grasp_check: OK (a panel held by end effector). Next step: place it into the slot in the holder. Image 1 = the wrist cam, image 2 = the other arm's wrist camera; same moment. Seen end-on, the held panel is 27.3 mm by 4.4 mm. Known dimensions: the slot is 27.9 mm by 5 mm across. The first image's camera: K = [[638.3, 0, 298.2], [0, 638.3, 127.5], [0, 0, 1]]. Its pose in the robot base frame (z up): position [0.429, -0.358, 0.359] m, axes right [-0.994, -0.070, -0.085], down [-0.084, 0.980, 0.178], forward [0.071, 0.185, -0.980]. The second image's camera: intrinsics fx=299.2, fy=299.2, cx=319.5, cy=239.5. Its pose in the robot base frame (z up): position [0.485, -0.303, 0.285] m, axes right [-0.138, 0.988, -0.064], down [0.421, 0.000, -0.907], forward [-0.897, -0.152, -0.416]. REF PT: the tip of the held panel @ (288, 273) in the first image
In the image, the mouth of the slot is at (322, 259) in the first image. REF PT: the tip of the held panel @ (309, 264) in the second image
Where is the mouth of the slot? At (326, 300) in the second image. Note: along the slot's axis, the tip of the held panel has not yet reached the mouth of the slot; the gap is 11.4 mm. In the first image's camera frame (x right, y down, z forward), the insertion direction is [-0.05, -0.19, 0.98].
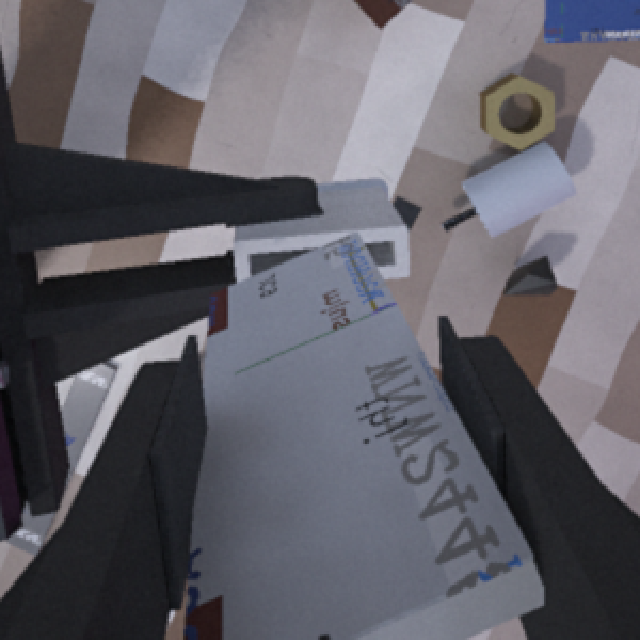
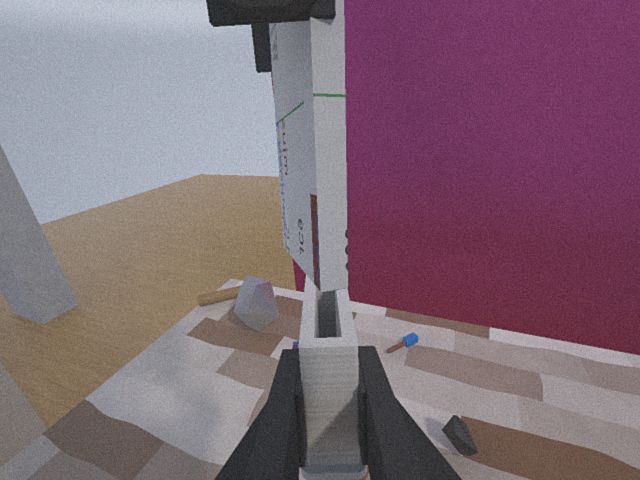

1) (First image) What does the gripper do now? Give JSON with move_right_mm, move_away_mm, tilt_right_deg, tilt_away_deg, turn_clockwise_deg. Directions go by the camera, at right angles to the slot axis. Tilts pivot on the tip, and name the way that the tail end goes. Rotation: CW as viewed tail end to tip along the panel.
{"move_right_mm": 6.4, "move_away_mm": 3.4, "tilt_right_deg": -3, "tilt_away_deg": -1, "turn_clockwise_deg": 18}

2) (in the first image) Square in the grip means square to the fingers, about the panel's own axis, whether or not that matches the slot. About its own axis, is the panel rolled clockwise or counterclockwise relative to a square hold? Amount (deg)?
18° counterclockwise
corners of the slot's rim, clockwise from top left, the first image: (248, 254), (394, 240), (395, 265), (250, 278)
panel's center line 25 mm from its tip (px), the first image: (304, 351)
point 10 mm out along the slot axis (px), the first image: (327, 281)
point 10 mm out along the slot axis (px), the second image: (324, 258)
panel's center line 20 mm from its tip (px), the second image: (304, 156)
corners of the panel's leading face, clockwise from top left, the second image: (284, 248), (302, 245), (347, 288), (320, 293)
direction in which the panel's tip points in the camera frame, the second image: [0.04, 0.97, 0.24]
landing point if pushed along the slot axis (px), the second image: (312, 316)
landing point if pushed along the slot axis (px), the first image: (286, 248)
